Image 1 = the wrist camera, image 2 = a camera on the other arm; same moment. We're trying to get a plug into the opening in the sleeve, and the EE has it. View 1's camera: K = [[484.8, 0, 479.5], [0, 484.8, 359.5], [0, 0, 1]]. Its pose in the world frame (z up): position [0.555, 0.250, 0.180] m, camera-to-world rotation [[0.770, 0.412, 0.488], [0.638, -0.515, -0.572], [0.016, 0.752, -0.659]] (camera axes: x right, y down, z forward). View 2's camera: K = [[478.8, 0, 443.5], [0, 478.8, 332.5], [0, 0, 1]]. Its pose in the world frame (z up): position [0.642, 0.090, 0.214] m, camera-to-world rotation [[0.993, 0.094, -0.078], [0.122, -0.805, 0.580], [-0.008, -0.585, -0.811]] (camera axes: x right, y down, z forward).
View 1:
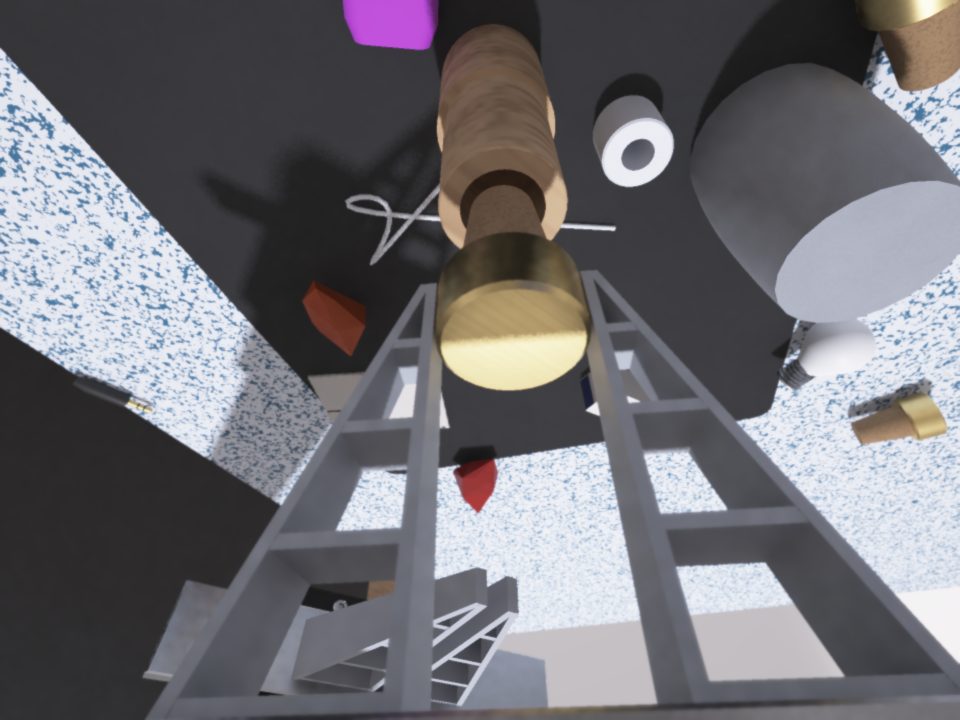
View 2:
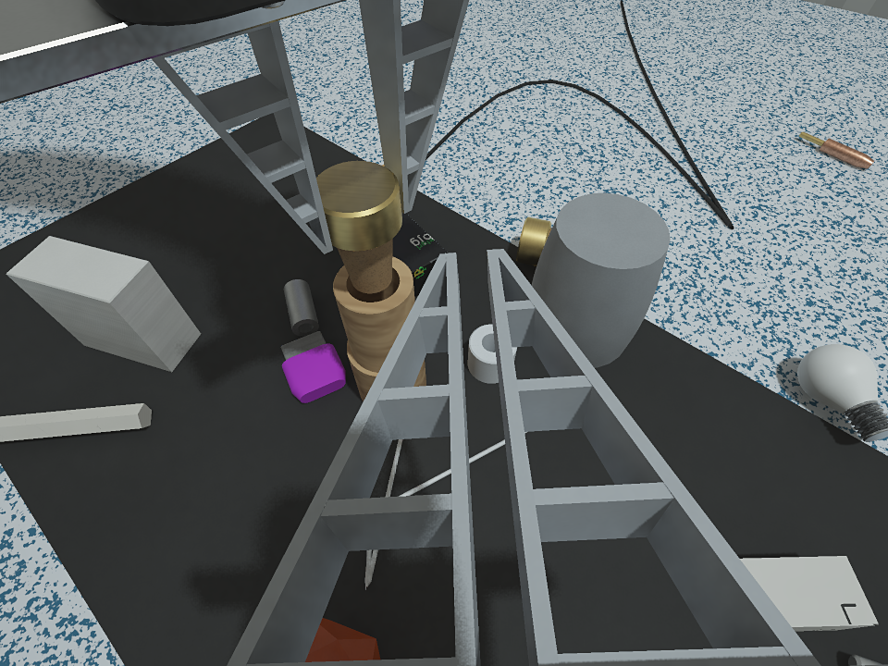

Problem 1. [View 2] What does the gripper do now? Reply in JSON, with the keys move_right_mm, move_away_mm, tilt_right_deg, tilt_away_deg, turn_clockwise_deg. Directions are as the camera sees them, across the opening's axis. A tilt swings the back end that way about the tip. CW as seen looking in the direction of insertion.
{"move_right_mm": 0.2, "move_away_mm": 0.1, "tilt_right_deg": 0, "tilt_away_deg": 0, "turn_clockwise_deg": 0}
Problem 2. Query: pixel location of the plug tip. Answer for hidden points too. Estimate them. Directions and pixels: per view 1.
(502,215)
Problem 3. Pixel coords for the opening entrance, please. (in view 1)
(502,210)
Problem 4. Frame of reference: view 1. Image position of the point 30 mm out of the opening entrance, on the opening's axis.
(510,295)
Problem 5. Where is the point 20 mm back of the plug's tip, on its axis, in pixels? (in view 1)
(506,269)
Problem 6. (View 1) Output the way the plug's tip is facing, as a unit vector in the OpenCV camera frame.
[-0.02, -0.75, 0.67]
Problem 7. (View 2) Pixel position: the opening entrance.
(373,281)
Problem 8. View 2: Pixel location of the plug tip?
(372,278)
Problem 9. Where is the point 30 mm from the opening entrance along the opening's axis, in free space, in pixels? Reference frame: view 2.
(361,219)
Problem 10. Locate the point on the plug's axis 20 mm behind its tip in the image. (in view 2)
(364,238)
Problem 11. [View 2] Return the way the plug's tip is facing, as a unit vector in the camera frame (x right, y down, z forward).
[0.01, 0.59, 0.81]
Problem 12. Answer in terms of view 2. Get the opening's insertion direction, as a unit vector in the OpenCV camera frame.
[0.01, 0.59, 0.81]
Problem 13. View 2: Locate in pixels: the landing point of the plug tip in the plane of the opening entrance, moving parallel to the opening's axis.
(372,282)
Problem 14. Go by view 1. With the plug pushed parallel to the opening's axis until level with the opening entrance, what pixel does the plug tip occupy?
(501,210)
